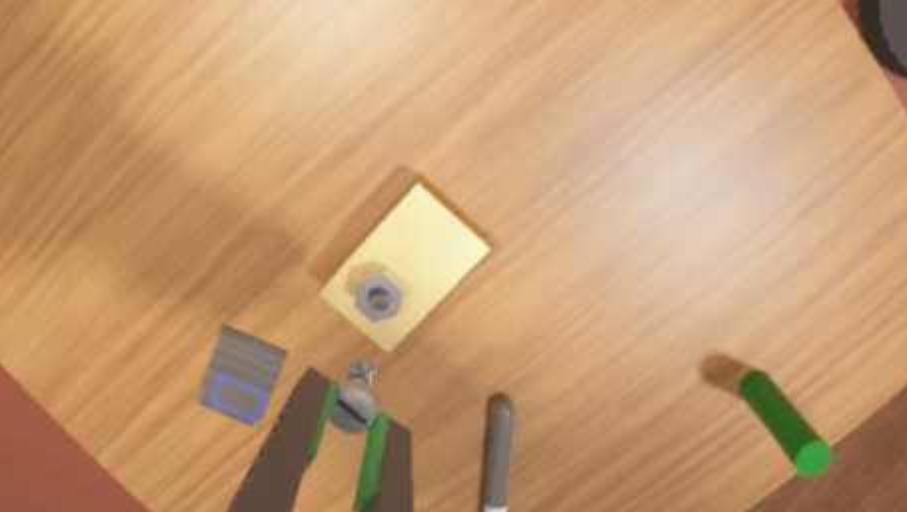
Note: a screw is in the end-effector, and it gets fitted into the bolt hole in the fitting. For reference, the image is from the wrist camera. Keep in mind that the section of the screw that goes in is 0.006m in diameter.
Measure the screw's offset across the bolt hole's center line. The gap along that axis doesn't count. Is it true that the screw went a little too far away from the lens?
Yes
